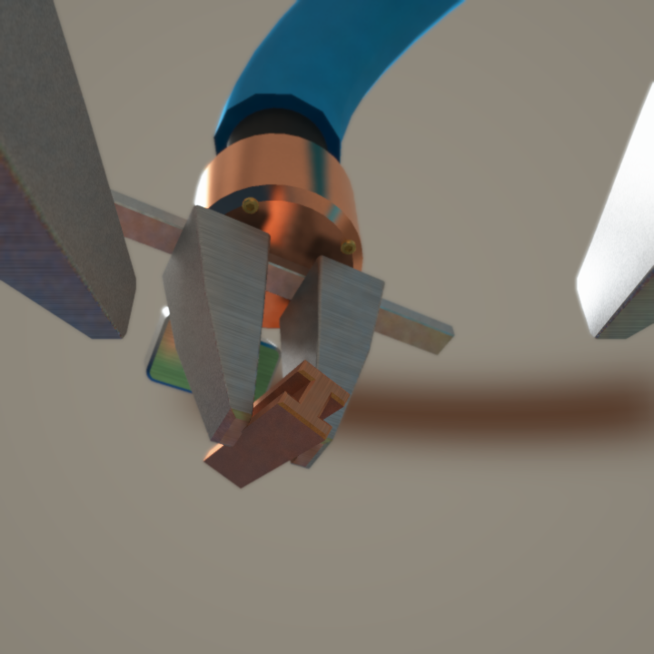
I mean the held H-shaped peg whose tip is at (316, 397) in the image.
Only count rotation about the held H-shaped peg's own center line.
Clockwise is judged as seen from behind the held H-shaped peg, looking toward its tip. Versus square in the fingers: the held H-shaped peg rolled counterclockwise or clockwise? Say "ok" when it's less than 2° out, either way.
counterclockwise
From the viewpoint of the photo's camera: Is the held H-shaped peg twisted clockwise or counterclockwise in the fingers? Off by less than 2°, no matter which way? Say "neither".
clockwise
